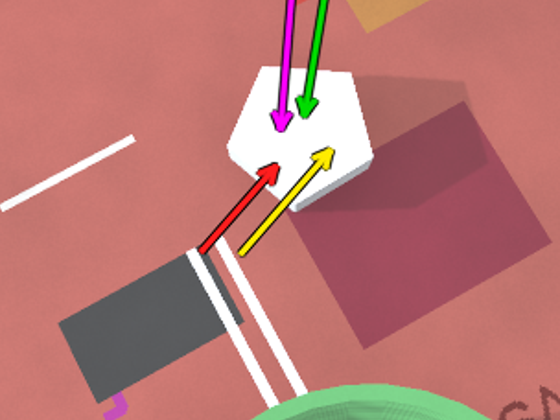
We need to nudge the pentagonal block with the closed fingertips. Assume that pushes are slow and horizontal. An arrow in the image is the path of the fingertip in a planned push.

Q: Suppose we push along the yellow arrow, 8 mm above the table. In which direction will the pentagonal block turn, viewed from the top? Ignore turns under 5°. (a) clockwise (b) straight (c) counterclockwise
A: c
